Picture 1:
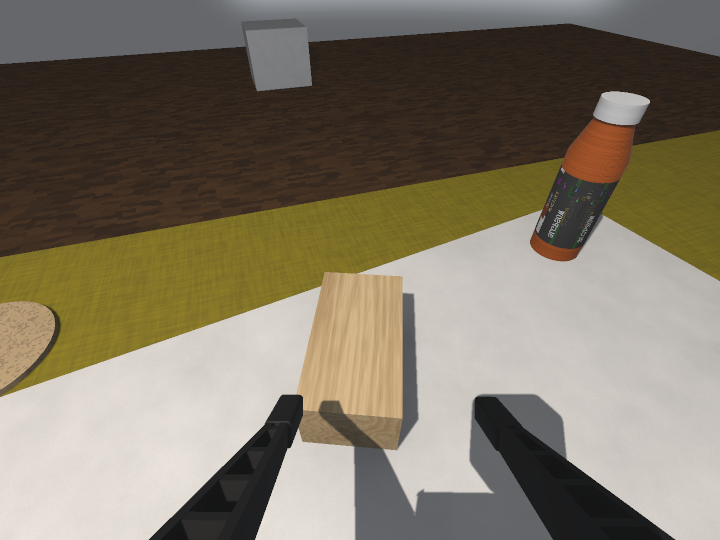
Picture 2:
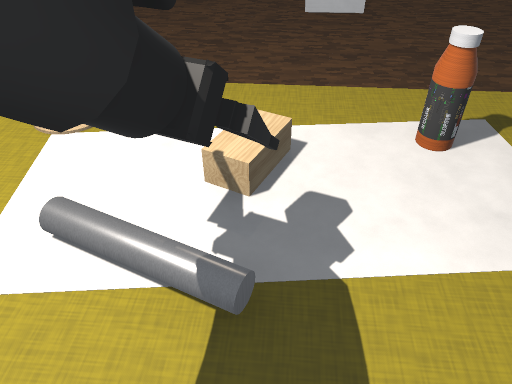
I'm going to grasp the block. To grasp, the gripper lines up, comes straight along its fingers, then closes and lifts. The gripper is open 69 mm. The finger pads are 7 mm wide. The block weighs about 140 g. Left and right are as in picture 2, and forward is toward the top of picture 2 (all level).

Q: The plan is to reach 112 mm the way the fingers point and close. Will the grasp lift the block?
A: No
